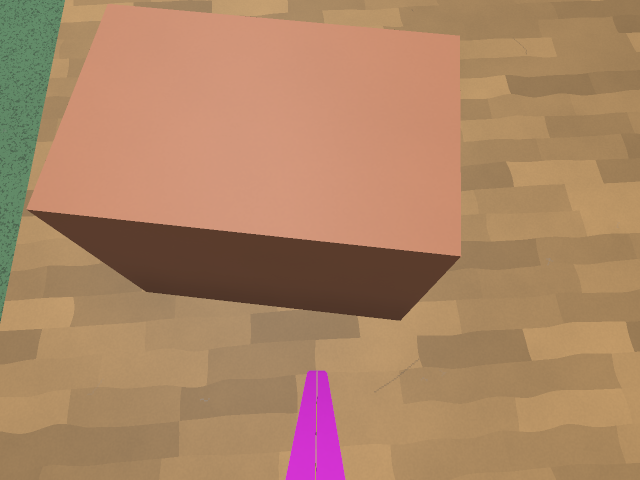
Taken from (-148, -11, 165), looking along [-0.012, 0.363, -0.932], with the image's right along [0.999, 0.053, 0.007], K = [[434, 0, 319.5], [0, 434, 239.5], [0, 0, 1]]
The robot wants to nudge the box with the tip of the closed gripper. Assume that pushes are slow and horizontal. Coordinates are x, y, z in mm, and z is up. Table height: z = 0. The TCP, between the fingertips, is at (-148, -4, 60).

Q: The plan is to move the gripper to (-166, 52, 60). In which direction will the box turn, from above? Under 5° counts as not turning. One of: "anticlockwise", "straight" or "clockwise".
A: straight

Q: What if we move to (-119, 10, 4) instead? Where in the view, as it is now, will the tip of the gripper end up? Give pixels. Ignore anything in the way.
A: (398, 351)

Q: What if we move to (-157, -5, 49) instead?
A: (281, 382)
